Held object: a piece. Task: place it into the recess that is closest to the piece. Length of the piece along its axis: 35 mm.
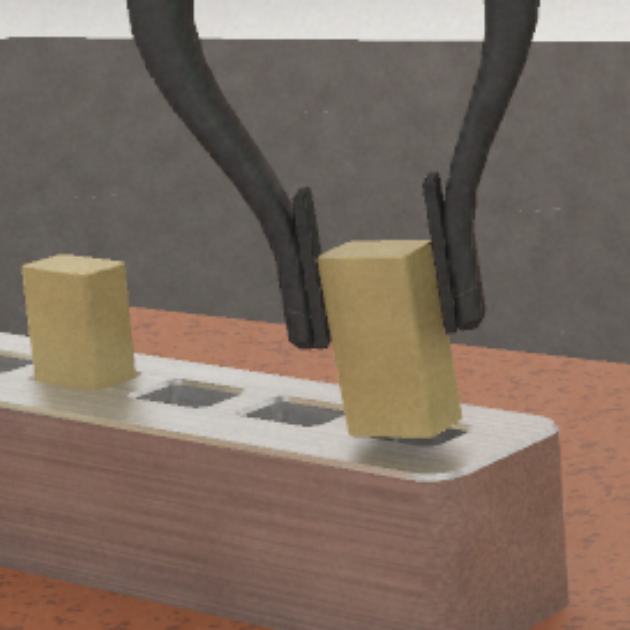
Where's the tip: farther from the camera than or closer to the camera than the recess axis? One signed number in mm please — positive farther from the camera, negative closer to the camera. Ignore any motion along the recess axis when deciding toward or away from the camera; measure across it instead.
-6
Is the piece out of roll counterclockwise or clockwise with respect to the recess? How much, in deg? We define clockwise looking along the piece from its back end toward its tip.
8° counterclockwise
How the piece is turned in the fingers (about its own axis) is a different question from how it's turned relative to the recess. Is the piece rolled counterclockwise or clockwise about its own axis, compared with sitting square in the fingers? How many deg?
26° clockwise
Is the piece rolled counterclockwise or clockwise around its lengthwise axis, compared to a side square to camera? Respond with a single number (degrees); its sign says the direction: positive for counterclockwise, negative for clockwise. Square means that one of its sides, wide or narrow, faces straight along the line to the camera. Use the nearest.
-35
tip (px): [405, 427]
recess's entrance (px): [411, 429]
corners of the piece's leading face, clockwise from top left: [344, 437], [379, 415], [466, 417], [432, 439]
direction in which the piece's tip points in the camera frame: [0.13, 0.96, 0.26]
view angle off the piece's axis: 73°
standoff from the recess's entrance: 3 mm
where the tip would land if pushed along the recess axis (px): [406, 440]
